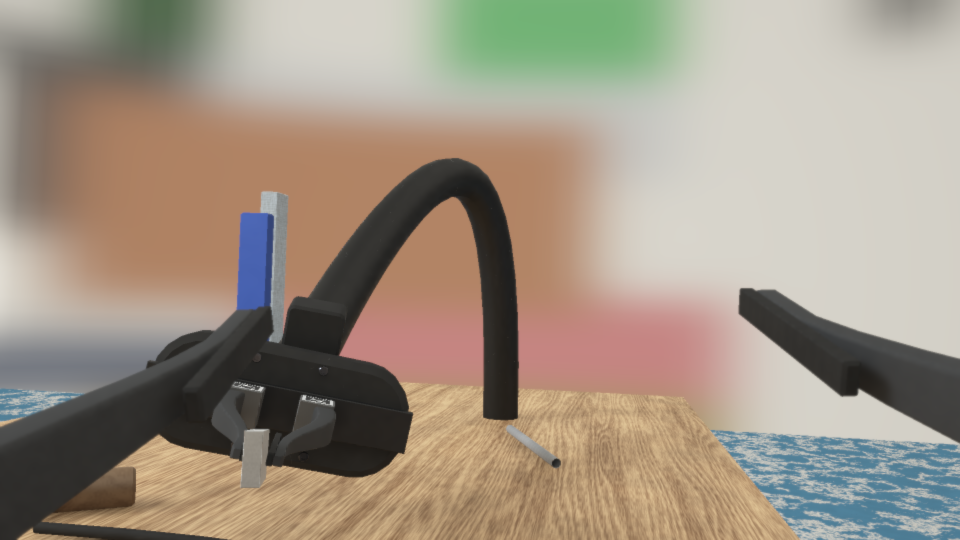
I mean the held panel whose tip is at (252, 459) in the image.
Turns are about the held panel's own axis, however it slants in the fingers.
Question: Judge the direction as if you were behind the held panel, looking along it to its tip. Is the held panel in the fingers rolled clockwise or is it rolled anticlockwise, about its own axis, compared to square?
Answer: Clockwise

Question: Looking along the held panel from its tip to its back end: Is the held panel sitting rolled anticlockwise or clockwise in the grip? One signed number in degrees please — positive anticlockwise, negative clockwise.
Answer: 10

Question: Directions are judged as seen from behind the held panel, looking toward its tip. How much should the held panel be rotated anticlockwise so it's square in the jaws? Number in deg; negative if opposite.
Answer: 10

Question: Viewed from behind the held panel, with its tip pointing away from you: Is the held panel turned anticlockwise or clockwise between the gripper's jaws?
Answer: Clockwise
